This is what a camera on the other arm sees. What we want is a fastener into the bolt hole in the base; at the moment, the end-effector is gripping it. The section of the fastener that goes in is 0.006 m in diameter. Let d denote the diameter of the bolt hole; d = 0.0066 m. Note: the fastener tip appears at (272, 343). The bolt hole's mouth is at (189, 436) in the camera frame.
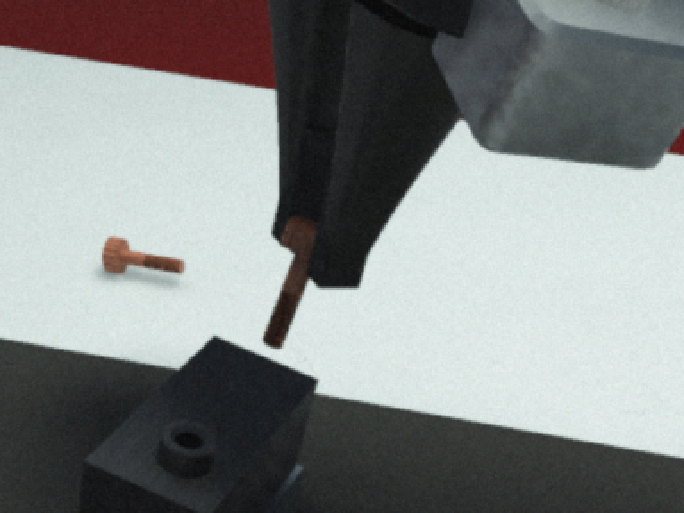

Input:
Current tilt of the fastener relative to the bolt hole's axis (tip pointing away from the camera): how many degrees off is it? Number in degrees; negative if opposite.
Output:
-8

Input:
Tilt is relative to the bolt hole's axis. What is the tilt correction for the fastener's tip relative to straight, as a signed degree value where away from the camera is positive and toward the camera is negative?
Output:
+8°

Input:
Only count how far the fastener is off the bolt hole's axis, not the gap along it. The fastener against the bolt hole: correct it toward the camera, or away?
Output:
toward the camera

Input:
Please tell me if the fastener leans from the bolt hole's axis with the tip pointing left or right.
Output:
Left
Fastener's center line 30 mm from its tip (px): (312, 237)
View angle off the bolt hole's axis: 52°
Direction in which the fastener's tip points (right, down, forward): [-0.36, 0.77, 0.52]
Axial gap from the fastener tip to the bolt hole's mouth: 4.1 mm
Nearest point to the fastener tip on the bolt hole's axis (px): (191, 423)
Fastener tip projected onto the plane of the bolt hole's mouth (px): (269, 356)
